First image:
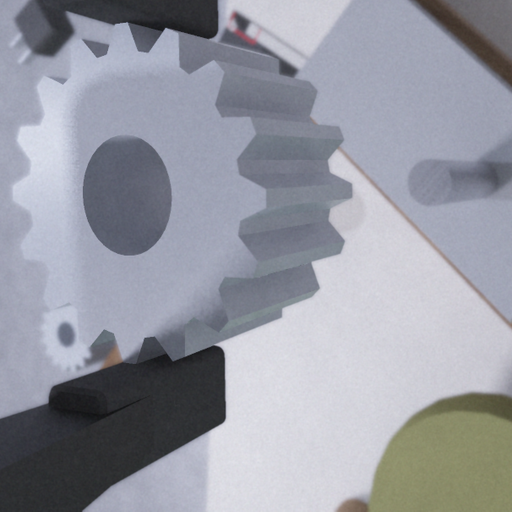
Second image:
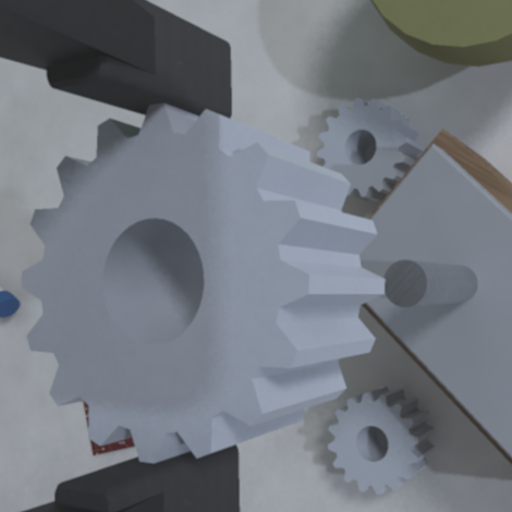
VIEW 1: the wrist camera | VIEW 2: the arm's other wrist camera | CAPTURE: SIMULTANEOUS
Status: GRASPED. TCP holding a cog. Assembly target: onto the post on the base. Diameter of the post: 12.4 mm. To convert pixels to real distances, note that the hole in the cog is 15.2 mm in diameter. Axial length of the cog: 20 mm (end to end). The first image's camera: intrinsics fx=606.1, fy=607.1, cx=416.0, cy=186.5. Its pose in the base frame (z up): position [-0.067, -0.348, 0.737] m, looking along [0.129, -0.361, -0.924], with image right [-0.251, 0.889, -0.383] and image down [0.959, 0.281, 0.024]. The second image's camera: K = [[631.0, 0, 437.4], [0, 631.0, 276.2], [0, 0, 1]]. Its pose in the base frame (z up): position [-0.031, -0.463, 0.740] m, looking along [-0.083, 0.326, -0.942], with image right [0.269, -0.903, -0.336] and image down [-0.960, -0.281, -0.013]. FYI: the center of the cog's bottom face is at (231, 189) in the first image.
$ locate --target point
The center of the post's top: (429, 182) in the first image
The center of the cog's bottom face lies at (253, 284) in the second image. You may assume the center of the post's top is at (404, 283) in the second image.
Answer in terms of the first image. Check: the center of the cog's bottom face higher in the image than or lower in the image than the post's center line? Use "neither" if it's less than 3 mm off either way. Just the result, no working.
neither
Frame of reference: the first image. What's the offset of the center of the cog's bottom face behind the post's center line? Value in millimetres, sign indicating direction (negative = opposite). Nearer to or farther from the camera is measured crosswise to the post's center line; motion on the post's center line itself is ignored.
+5.2
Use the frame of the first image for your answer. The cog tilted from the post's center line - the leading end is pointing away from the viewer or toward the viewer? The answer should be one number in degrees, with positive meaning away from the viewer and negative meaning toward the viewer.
-0.4
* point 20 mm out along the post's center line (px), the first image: (397, 184)
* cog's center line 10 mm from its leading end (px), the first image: (184, 191)
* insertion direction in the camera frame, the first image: [0.38, -0.02, 0.92]
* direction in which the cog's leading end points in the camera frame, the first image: [0.39, -0.04, 0.92]
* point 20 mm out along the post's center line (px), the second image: (371, 283)
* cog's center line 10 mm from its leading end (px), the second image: (208, 283)
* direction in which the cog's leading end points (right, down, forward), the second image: [0.33, 0.03, 0.94]
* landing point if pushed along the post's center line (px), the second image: (423, 284)
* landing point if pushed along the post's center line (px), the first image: (410, 181)
